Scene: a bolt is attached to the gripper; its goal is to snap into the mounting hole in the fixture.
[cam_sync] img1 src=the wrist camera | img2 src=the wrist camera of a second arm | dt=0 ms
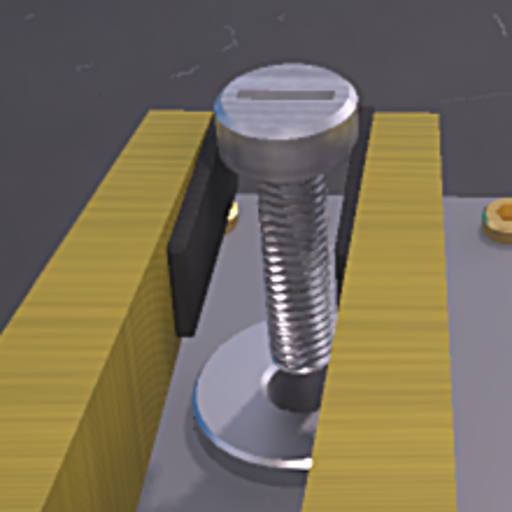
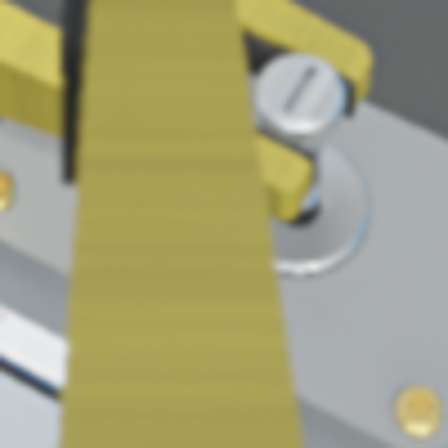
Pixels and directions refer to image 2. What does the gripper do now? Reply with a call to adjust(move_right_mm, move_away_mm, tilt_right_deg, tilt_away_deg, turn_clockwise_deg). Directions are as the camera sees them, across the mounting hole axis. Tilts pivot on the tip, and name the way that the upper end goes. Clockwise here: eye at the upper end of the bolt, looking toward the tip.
adjust(-0.3, 0.0, 0, 0, 0)
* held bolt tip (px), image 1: (303, 352)
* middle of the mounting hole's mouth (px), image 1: (306, 381)
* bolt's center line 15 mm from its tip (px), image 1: (293, 211)
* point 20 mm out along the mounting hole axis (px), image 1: (294, 192)
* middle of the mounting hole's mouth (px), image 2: (297, 201)
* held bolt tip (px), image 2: (300, 191)
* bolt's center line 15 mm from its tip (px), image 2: (300, 134)
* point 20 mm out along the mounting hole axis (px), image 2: (298, 127)
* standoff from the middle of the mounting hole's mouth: 0.3 cm
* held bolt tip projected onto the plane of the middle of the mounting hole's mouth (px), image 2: (300, 202)
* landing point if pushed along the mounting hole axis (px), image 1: (305, 379)
